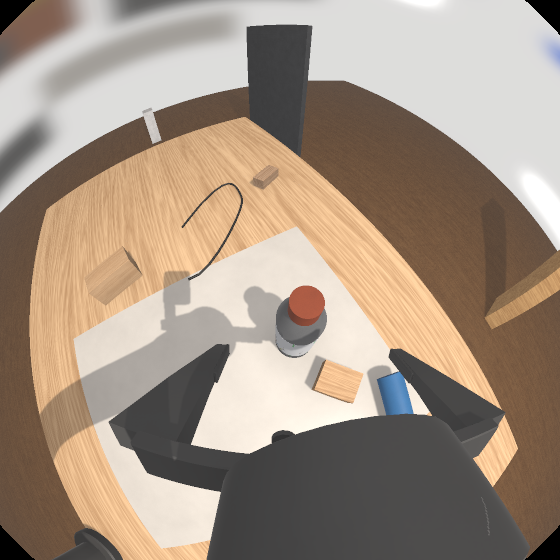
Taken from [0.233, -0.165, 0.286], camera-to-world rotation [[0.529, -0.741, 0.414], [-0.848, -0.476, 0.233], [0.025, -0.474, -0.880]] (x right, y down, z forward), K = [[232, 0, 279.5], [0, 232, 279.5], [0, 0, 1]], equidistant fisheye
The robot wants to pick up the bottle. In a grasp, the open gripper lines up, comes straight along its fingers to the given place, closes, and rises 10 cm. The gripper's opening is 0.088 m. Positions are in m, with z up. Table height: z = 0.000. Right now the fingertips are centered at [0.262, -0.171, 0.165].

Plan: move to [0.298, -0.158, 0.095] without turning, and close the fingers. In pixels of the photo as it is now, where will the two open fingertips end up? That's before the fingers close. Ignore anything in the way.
[255, 322] and [355, 326]

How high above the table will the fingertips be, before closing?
0.095 m

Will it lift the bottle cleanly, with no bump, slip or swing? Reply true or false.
false

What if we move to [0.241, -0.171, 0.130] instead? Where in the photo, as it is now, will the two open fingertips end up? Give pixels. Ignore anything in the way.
[221, 383] and [353, 388]

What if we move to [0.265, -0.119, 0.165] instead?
[166, 295] and [312, 305]

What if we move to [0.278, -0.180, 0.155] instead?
[261, 338] and [402, 340]
